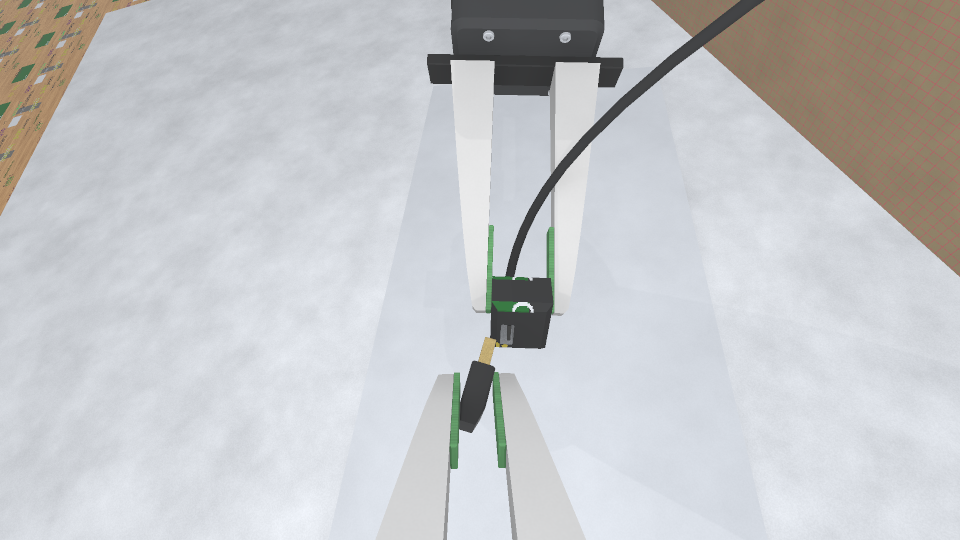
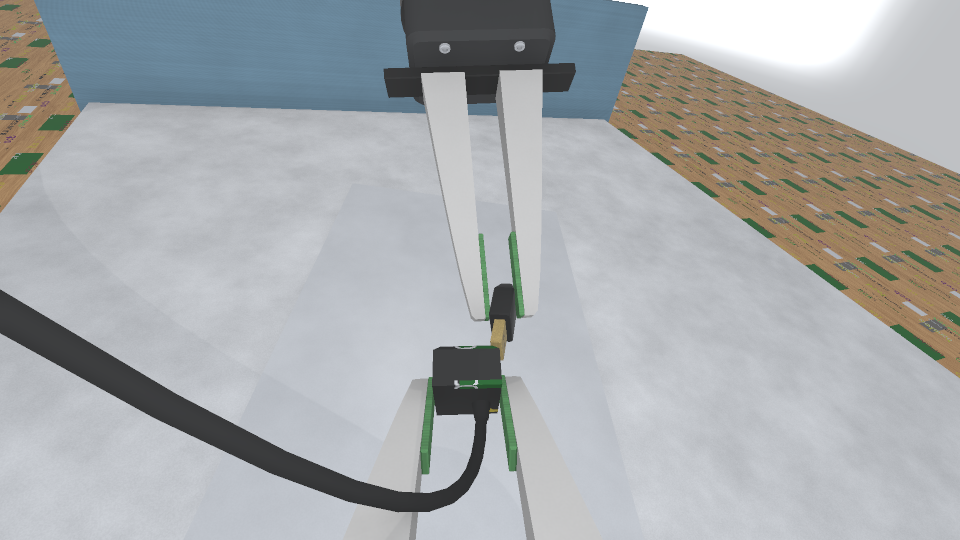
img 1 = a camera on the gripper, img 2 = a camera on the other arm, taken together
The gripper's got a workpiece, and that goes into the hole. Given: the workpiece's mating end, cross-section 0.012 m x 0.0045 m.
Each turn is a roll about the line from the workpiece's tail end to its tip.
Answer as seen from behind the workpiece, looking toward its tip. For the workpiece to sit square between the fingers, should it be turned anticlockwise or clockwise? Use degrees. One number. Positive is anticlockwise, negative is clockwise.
7
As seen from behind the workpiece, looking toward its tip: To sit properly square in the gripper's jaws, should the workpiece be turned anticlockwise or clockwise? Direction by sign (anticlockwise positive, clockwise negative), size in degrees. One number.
7
